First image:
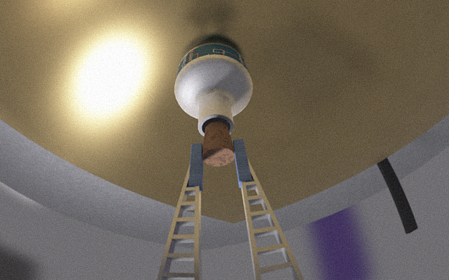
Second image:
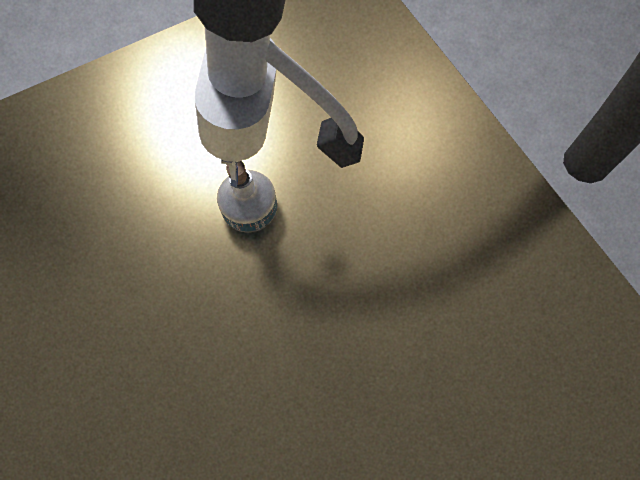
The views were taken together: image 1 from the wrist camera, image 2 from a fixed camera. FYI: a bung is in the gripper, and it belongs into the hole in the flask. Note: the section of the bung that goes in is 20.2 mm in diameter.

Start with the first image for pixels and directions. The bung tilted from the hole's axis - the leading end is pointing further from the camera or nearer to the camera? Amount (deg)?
0 degrees
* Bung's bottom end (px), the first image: (216, 129)
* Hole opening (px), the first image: (216, 127)
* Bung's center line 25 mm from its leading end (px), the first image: (218, 157)
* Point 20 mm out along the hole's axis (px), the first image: (217, 149)
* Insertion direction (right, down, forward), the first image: [-0.09, -0.76, 0.65]
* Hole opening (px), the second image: (240, 178)
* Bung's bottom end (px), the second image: (238, 178)
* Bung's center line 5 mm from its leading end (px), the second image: (238, 176)
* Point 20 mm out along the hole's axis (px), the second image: (237, 169)
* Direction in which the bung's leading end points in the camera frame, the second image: [0.00, 0.36, 0.93]
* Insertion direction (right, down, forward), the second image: [0.00, 0.36, 0.93]
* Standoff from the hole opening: 0 mm
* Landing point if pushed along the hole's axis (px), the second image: (238, 178)
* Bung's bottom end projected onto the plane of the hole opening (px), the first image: (216, 129)
